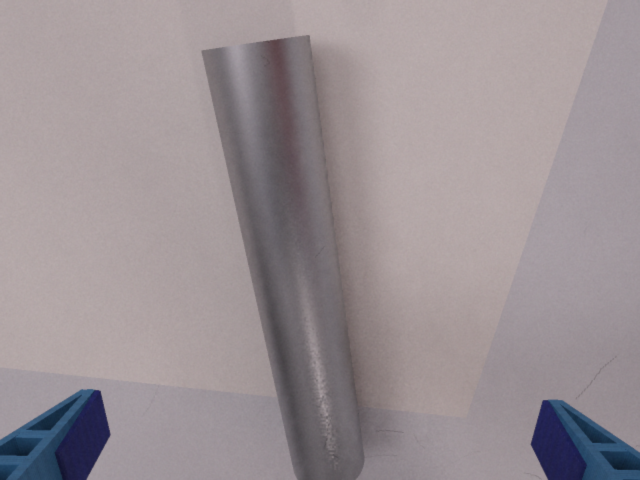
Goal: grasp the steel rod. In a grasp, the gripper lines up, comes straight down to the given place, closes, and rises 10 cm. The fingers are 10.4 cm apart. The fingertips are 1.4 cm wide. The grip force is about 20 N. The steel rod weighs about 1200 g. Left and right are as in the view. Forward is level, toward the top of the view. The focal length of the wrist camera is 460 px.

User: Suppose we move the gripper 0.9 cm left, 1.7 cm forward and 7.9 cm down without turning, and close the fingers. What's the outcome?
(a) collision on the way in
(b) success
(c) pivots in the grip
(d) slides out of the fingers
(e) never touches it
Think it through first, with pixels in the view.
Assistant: Open fingertips: (165, 224) and (436, 229)
Their height above the table: 0.8 cm
Way in: clear.
The fingers overlap it by 2.6 cm from their tips.
Width at the pads: 3.5 cm
Once gripped, the pads press on it about 5° from head-on.
Weight: about 1200 g
Center of mass: (299, 293), 2.4 cm horizontally from the middle of where it's gripped
That's more twist than the pads can resist.
Answer: c
